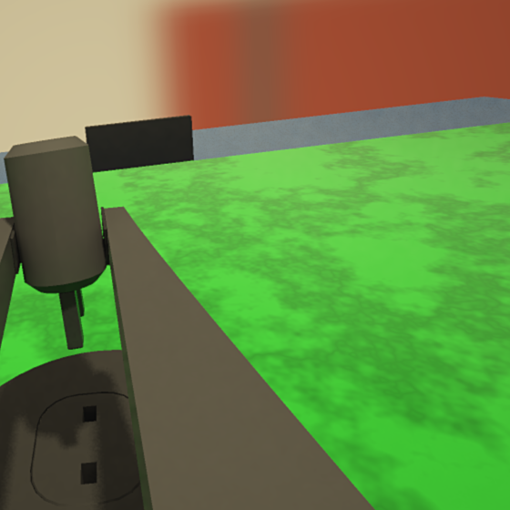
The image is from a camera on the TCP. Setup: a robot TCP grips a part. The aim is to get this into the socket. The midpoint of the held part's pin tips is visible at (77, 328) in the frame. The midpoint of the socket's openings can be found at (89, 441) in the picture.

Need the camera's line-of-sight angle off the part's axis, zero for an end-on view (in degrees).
69°
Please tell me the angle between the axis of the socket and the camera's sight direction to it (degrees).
47°
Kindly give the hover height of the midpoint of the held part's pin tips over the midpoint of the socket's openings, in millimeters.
36.8 mm
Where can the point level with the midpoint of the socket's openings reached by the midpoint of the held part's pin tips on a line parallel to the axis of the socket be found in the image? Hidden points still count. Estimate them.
(90, 438)
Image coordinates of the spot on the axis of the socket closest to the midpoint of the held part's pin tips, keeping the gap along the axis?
(75, 330)
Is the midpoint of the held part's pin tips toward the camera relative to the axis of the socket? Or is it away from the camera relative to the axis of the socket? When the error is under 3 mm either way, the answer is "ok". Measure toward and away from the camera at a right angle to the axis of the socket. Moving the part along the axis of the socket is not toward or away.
ok
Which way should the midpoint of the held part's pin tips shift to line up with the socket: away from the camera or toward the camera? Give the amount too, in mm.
Toward, 1.1 mm
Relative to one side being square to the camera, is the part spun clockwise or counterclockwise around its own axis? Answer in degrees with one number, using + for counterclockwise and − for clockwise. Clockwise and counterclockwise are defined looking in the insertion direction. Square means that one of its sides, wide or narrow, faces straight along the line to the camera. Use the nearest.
-5
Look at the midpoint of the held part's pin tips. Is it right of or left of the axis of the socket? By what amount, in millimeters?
Right, 0.5 mm
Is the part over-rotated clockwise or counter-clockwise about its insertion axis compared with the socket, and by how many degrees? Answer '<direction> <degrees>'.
counter-clockwise 2
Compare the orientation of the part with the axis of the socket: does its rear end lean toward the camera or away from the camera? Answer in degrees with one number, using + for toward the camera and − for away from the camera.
-11
